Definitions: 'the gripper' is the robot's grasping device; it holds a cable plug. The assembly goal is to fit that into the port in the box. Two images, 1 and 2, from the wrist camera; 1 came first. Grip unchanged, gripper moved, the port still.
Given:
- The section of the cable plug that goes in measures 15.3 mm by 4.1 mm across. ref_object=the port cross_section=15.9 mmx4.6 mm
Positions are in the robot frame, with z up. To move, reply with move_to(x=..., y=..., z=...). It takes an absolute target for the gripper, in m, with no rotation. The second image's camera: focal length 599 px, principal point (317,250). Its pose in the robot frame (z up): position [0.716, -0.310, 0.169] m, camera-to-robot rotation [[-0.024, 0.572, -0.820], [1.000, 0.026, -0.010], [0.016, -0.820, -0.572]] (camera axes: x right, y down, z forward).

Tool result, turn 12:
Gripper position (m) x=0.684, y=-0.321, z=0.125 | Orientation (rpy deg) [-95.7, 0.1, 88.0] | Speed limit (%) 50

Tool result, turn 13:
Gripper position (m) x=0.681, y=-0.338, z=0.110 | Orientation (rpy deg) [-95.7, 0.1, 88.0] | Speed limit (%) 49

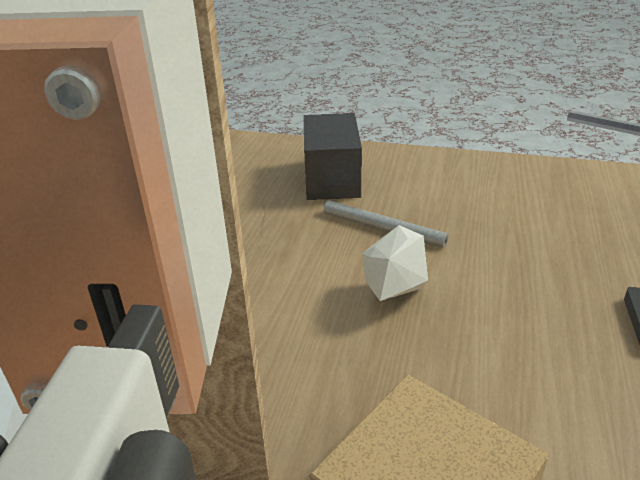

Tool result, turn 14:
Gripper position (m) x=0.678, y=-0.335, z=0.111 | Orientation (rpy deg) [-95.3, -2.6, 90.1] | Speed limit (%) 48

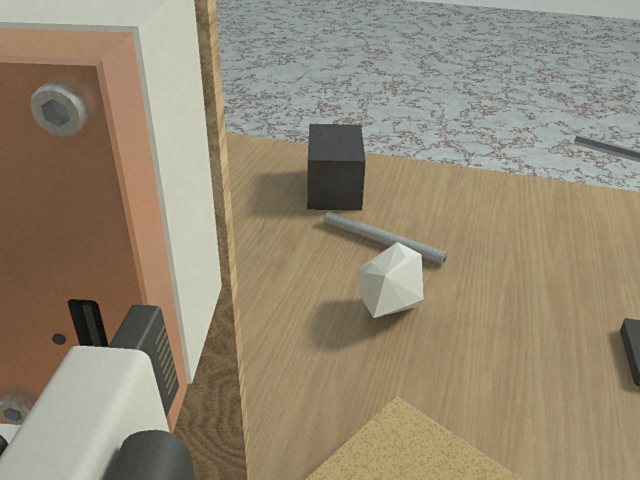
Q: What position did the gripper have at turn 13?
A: x=0.681, y=-0.338, z=0.110

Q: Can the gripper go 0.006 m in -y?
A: move_to(x=0.678, y=-0.341, z=0.111)
